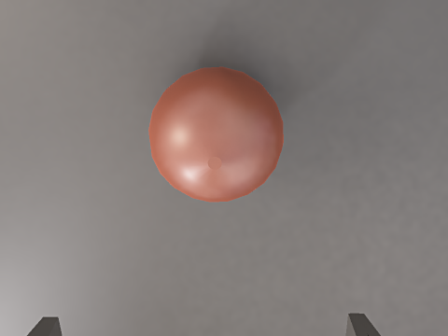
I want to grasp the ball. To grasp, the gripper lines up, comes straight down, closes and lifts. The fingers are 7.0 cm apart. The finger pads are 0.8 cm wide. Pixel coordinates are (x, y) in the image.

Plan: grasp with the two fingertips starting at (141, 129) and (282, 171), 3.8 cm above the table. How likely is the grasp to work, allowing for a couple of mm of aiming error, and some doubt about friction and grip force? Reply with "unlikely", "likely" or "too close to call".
likely
